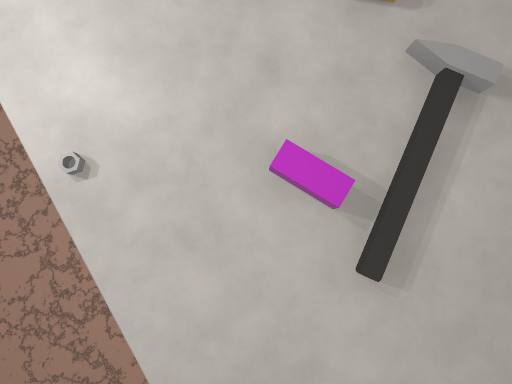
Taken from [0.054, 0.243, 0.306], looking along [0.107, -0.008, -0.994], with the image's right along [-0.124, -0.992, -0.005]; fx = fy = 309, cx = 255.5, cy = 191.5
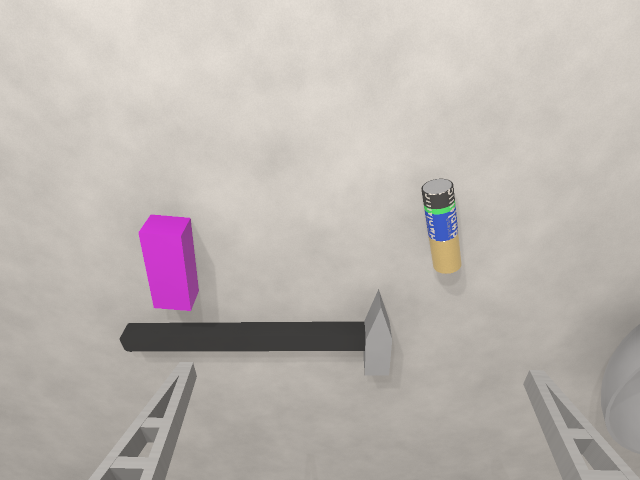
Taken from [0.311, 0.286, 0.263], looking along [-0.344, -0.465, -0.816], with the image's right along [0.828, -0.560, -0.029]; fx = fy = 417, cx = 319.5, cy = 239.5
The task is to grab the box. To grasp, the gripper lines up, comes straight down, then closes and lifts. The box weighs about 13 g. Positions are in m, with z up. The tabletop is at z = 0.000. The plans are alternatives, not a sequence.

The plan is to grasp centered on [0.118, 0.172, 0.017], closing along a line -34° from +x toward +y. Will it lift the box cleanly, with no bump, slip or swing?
Yes

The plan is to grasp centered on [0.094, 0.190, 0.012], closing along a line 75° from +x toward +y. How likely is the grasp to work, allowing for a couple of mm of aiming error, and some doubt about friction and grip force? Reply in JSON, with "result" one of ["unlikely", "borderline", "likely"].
{"result": "likely"}

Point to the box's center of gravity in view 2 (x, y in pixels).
[171, 264]
